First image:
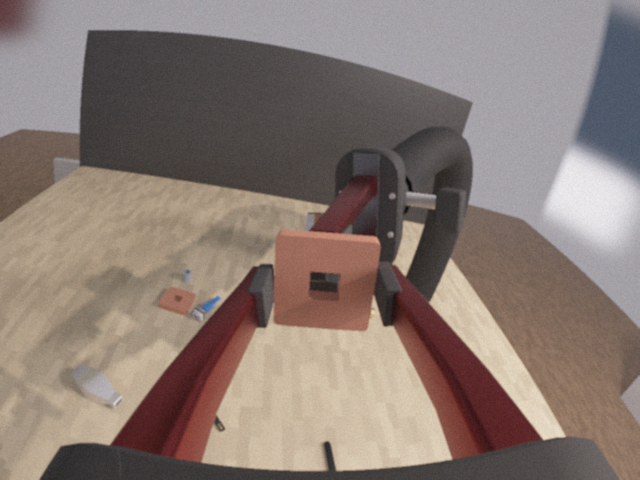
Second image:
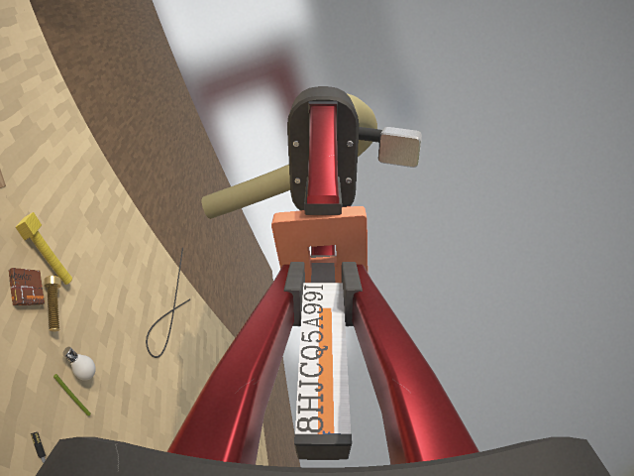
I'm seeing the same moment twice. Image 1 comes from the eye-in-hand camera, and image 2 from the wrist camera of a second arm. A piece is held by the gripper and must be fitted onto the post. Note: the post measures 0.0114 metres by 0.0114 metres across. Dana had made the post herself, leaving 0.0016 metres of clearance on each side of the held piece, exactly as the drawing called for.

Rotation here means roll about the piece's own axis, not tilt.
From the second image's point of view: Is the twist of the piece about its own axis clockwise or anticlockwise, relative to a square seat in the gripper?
Anticlockwise

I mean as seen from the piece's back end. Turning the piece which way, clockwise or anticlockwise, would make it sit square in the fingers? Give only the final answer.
Anticlockwise

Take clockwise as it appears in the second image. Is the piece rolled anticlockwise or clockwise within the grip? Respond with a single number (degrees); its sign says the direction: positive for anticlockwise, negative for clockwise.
5

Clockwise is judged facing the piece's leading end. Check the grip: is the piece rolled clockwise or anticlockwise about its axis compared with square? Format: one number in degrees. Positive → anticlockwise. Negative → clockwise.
5
